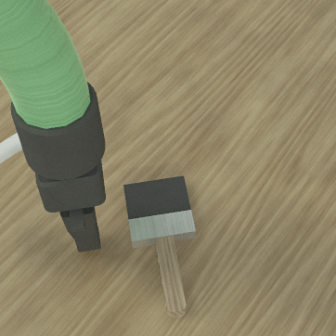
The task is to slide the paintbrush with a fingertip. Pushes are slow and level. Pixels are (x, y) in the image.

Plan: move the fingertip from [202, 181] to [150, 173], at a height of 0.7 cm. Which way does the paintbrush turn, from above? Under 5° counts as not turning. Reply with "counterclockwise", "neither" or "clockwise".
counterclockwise

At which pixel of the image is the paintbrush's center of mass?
[162, 230]

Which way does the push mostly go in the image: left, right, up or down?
left
